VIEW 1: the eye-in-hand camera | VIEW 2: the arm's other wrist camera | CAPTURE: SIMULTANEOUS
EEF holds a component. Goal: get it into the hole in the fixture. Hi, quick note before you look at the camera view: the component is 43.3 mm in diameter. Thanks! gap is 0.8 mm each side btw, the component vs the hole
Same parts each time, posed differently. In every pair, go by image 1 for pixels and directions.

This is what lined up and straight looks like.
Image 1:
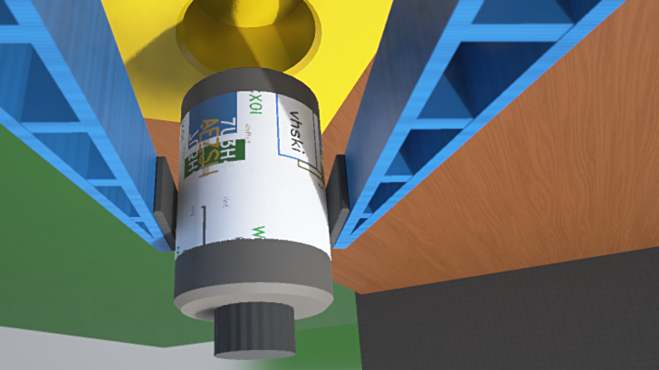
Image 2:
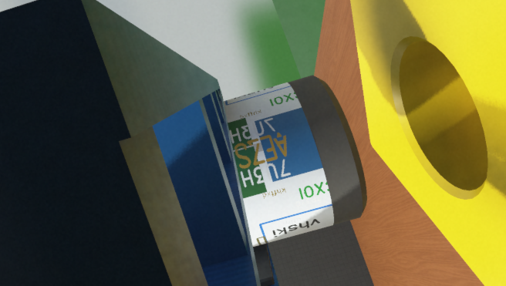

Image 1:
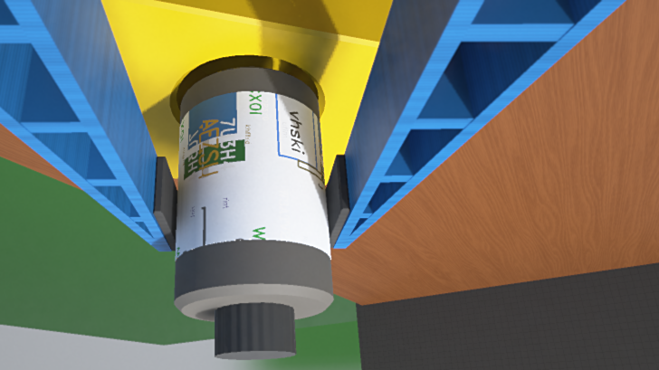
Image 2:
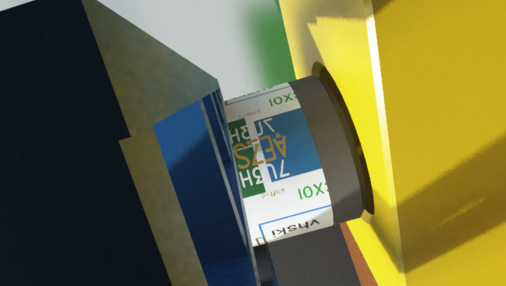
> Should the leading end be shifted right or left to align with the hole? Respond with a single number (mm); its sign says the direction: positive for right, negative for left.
-0.6
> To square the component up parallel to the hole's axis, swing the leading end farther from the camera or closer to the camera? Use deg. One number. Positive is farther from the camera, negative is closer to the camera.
0
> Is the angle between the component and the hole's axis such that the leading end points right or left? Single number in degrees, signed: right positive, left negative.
0
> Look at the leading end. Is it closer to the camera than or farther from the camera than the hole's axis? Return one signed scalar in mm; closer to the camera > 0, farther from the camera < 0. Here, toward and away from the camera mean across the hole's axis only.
+0.4
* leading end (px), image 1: (250, 108)
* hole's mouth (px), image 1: (248, 108)

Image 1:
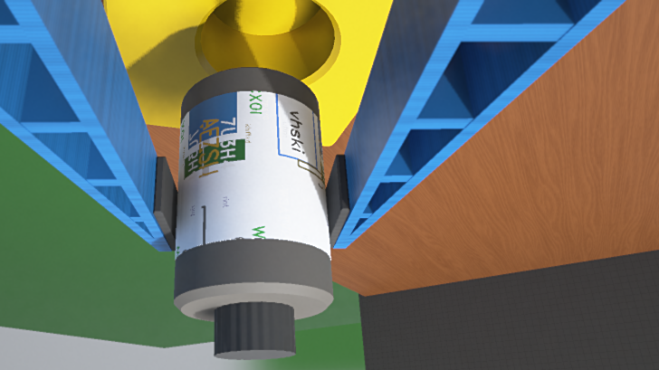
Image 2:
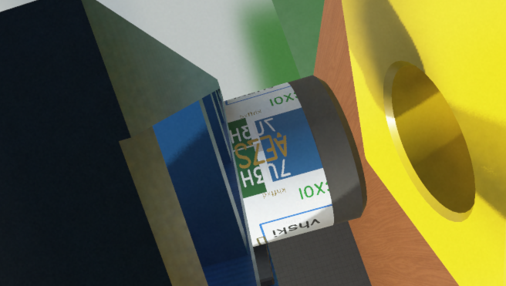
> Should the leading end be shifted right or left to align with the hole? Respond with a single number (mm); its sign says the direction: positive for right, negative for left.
+6.2
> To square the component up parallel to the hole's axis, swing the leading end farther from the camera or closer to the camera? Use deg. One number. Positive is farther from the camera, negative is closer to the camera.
0
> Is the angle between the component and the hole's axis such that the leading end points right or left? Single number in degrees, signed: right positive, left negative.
0
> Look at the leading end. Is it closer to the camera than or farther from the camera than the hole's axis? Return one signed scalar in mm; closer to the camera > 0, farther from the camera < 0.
+0.6
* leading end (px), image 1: (250, 109)
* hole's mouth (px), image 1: (268, 49)

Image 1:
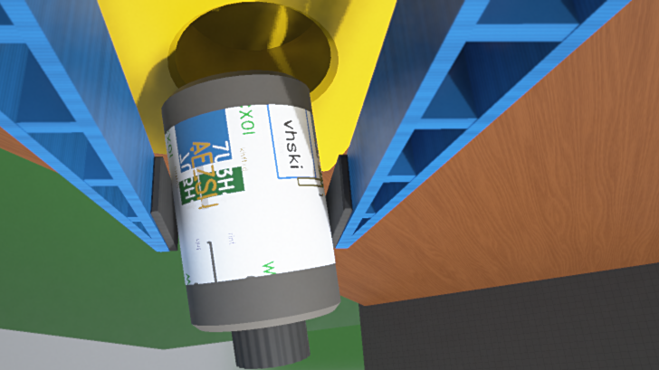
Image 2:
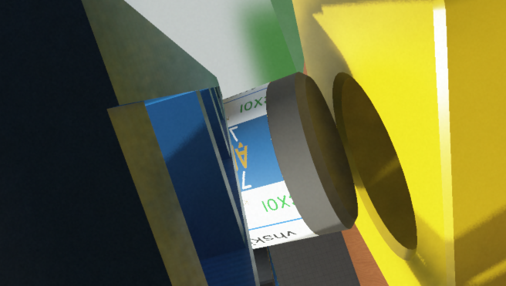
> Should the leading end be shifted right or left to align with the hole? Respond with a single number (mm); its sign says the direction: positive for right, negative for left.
+5.4
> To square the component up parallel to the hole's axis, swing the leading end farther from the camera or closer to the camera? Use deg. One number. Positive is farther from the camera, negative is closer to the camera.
+18
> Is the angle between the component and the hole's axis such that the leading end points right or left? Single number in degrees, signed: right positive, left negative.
-7
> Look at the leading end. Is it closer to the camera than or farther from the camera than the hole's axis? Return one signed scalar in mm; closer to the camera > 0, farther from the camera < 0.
-4.4
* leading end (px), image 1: (235, 98)
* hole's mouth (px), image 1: (253, 69)

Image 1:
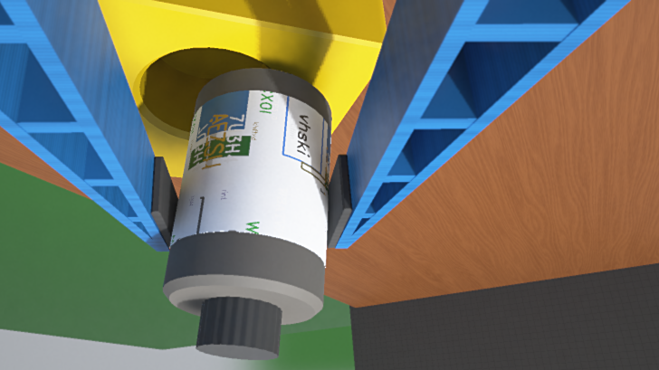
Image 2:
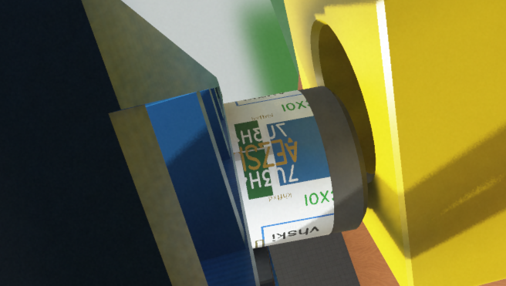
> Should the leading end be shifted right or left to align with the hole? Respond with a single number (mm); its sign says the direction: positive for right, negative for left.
-16.8
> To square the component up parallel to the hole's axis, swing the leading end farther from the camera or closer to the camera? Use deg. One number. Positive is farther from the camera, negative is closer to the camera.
-2
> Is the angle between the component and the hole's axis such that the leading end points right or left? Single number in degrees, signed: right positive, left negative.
+7
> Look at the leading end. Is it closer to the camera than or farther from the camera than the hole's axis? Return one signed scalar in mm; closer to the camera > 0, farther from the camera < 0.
-0.5
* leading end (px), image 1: (264, 112)
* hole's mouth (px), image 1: (211, 102)

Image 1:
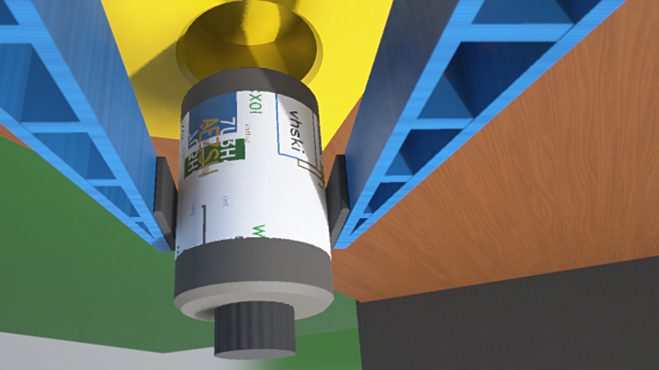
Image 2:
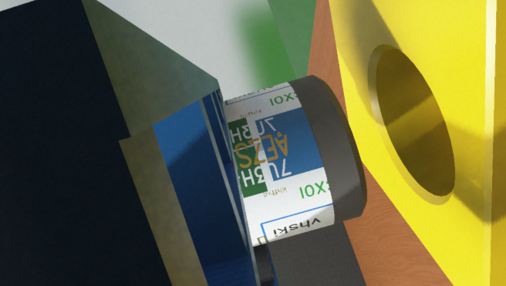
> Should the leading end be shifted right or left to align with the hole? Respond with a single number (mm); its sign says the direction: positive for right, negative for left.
+0.2
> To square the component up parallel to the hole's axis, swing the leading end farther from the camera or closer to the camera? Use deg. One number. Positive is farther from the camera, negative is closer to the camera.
0
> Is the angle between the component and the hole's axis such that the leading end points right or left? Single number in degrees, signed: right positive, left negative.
0
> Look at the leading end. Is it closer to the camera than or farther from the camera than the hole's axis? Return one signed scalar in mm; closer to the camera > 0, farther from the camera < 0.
+0.5
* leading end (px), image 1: (250, 109)
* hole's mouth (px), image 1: (249, 59)
